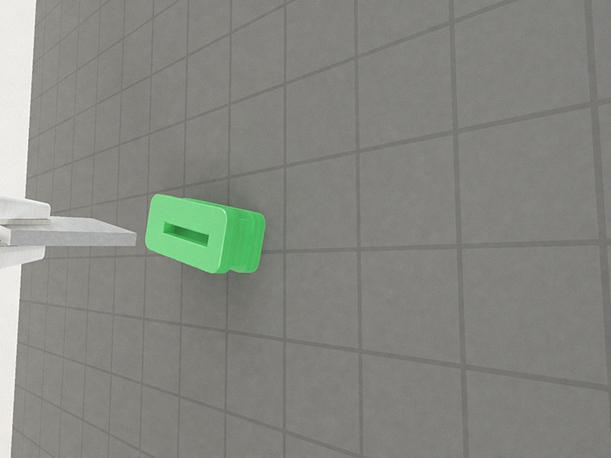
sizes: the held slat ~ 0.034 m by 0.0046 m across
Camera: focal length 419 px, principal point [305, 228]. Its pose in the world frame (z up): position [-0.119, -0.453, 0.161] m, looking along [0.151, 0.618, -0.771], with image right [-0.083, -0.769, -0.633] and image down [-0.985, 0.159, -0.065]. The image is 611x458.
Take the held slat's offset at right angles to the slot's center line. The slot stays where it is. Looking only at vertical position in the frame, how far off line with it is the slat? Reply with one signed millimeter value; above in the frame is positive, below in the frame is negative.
-0.7 mm

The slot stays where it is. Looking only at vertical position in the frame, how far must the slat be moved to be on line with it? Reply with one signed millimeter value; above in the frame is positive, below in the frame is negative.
+0.7 mm

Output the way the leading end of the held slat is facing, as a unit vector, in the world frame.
[0.04, 0.02, -1.00]

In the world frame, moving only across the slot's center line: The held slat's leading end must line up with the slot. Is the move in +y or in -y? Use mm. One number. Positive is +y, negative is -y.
-1.0

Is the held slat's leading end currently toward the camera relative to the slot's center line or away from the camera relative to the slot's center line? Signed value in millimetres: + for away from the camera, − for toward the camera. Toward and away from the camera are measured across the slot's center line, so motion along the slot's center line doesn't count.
0.9

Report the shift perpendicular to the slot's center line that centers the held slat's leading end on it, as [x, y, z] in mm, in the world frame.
[0.6, -1.0, 0.0]

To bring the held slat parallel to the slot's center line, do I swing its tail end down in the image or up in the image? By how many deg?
2 degrees up

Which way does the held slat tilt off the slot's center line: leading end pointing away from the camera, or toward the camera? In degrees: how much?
2 degrees away

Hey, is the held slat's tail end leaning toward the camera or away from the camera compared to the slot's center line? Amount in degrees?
2 degrees toward

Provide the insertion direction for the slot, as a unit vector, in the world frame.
[0.00, 0.00, -1.00]
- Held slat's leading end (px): [113, 231]
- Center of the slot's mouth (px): [183, 233]
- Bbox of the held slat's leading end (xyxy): [91, 218, 137, 245]
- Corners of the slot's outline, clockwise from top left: [163, 222], [208, 235], [206, 247], [161, 232]
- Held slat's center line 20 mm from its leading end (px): [57, 229]
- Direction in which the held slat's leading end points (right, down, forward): [0.61, 0.03, 0.79]
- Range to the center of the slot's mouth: 19.2 cm
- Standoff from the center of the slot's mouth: 31.1 mm
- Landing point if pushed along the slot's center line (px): [182, 235]
